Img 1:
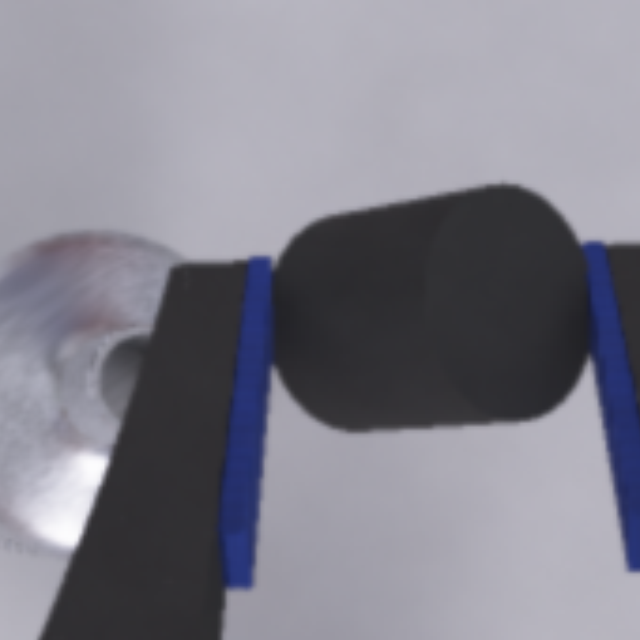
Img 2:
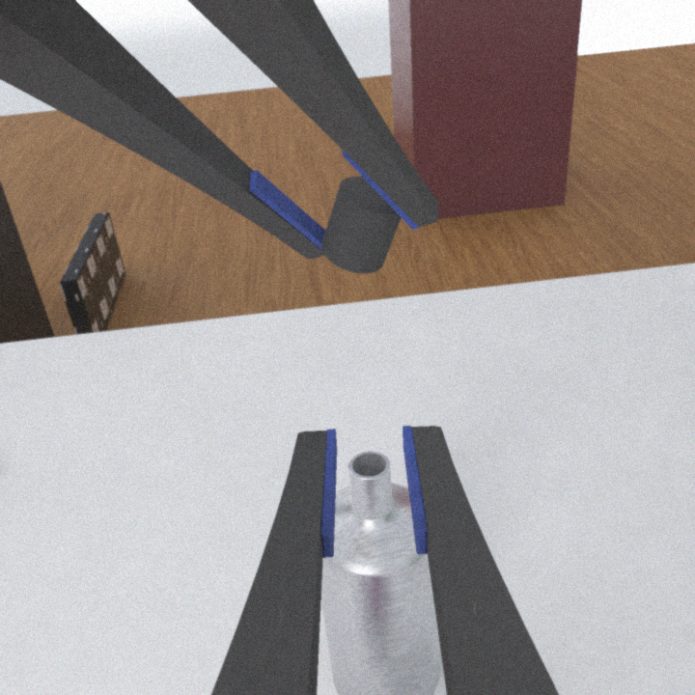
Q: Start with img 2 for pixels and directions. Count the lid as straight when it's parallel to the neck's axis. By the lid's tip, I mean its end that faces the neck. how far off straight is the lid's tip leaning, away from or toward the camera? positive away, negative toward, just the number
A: +9°
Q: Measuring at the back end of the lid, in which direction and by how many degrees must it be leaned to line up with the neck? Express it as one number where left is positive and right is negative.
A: +20°
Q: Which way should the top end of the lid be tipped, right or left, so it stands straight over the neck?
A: It should be tipped left.
